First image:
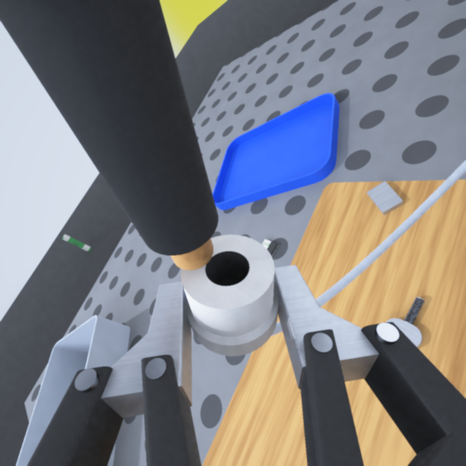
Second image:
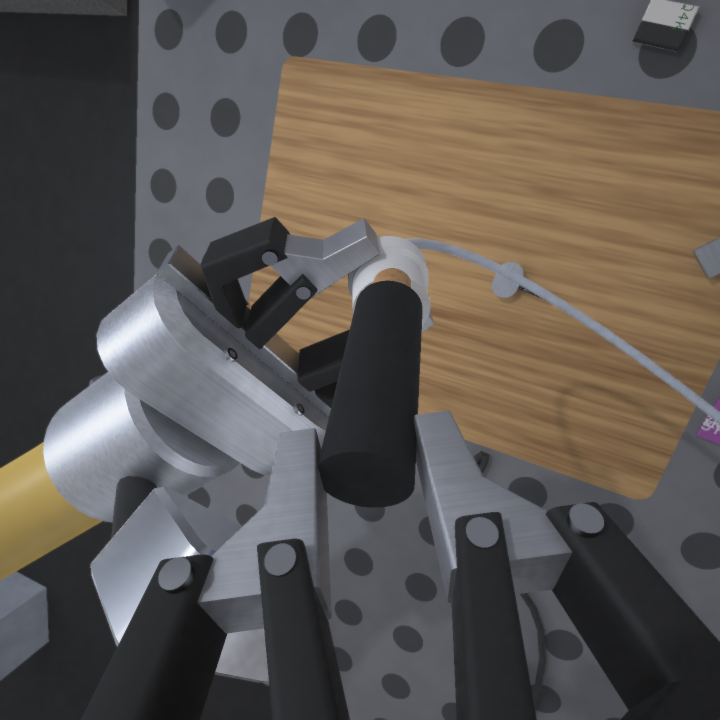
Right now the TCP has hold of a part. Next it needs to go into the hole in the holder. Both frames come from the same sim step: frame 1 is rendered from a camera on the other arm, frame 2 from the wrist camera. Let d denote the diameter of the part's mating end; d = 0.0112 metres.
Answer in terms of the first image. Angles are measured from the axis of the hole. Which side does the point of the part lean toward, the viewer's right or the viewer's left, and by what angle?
The viewer's right, 5.3°
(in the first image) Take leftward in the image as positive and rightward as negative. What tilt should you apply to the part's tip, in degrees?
5.3°
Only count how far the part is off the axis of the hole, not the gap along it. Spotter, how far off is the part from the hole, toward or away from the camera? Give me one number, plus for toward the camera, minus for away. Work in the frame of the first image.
-6.4 mm
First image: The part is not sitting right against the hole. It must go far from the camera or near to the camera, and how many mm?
Near to the camera, by 6.4 mm.
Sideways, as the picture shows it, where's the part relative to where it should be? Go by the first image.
Too far left
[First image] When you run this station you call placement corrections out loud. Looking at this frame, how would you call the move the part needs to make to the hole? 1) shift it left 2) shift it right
2
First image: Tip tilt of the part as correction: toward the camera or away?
As correction, the tip should be tilted 6.6° toward the camera.
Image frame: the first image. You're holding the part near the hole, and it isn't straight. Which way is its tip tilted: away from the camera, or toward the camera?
away
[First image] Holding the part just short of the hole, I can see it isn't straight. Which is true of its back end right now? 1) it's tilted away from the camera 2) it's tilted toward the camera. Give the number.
2
